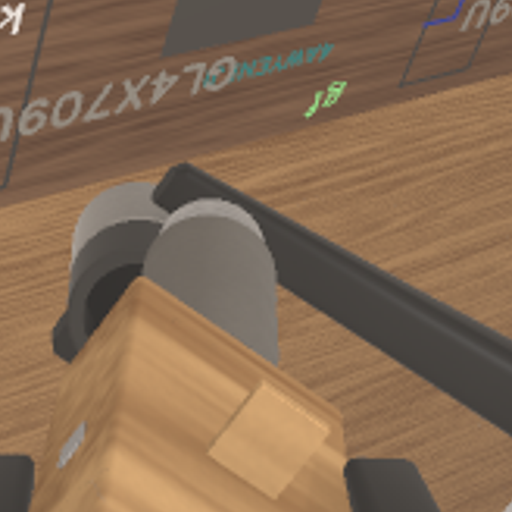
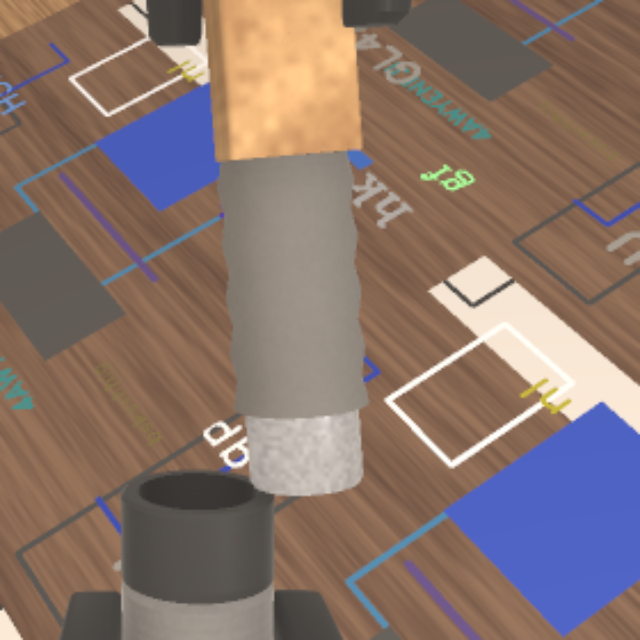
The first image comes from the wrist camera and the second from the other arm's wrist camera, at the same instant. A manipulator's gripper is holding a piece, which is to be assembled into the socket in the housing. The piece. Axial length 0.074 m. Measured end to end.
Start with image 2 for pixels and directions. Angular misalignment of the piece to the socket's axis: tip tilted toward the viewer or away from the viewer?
Toward
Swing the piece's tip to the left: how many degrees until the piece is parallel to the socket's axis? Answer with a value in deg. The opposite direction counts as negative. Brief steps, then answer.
Tip at (306, 480)
30 mm back along its center line: (285, 191)
If it were straight, that would be at (309, 191)
The difference has a component of 23.3 px to the left
At about 9.99 px/mm, that's 23.3 / 9.99 = 2.3 mm
Its rear end leans asin(2.3 / 30) = 4° that way, so its tip points to the right
Answer: +4
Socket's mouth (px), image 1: (140, 317)
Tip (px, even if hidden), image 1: (211, 248)
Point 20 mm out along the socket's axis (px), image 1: (142, 398)
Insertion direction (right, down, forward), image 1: [-0.02, -0.20, 0.98]
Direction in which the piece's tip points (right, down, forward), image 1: [0.06, -0.23, 0.97]
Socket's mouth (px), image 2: (197, 490)
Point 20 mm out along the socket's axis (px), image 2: (196, 302)
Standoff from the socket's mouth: 1.4 mm
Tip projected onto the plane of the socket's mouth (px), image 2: (306, 494)
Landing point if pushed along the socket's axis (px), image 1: (210, 243)
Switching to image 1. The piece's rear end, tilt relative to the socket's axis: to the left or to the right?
Left
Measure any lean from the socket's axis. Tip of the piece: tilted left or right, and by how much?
Right by 5°
